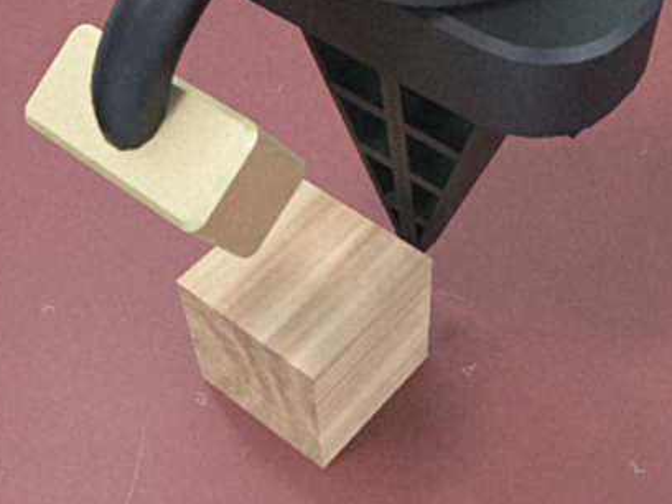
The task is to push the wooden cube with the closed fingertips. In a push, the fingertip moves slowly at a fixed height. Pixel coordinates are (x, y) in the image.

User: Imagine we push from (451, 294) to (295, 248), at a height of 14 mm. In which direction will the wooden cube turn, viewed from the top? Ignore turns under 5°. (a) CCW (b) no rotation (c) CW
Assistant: a
